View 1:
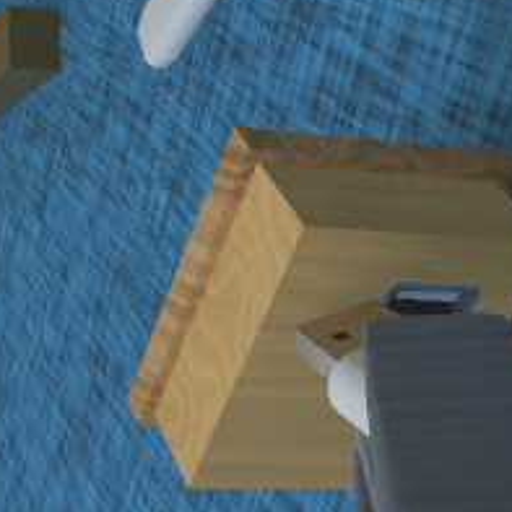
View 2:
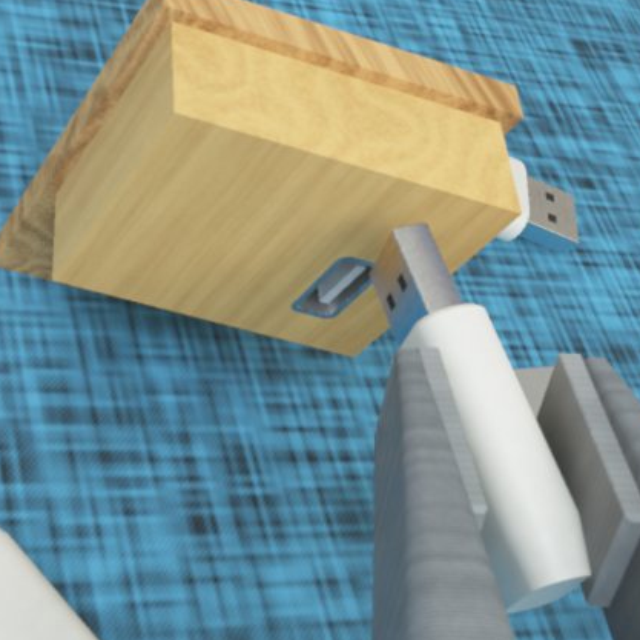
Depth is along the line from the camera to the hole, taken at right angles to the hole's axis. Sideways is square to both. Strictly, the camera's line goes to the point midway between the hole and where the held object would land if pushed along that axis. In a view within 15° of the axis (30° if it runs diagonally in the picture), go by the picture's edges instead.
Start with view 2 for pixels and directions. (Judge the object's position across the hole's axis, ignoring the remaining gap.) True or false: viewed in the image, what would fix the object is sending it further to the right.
False

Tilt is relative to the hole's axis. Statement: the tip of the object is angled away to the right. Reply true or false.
false

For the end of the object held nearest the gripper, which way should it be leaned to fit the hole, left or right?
left

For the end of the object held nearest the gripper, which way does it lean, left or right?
right

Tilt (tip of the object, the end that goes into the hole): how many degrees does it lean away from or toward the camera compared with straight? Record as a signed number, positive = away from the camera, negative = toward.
-11°

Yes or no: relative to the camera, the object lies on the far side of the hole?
No

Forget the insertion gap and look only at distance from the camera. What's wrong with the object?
Too close to the camera.

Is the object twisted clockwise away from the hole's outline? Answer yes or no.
No

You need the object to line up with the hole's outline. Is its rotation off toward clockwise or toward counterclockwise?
It's off toward counterclockwise.

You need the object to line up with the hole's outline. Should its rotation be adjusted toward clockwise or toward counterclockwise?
It should be adjusted toward clockwise.
